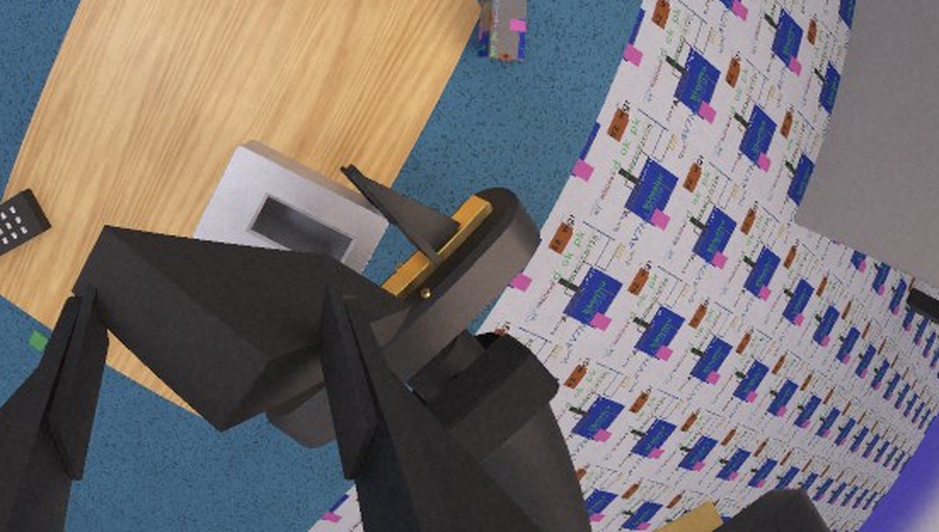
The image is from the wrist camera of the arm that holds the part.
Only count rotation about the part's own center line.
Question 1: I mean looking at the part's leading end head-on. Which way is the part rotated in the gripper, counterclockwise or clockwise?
Counterclockwise
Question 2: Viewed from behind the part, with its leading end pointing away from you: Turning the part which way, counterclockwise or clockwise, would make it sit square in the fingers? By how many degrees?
34° counterclockwise
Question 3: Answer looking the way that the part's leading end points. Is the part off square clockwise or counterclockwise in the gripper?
Clockwise
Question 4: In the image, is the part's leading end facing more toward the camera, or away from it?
Away
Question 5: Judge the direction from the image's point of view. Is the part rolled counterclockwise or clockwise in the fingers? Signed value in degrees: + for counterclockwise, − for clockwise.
-34
